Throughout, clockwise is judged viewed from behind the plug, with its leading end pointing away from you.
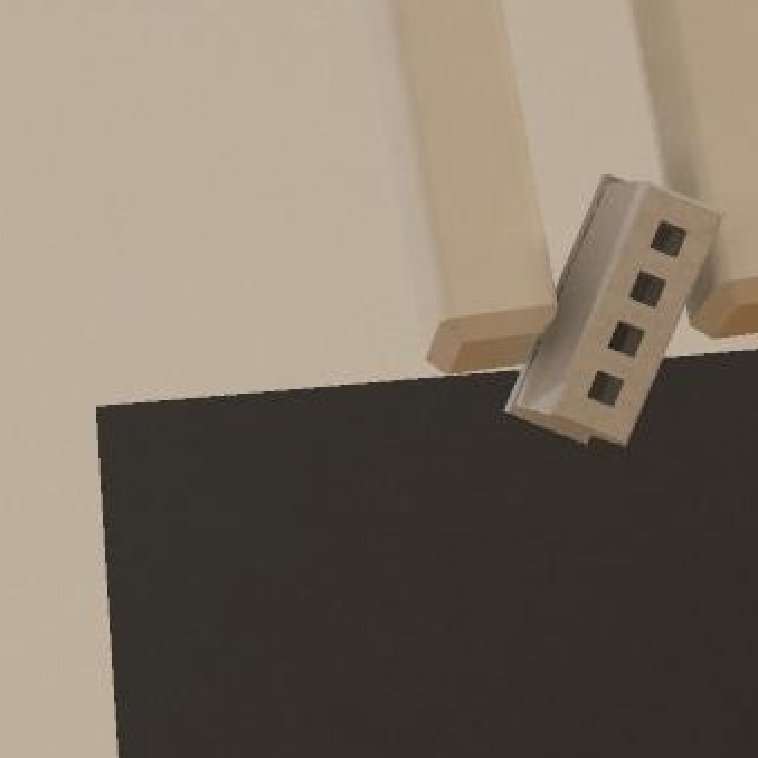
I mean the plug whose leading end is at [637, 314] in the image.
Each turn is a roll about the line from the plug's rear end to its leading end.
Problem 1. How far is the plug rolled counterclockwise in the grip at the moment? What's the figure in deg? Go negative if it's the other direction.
29
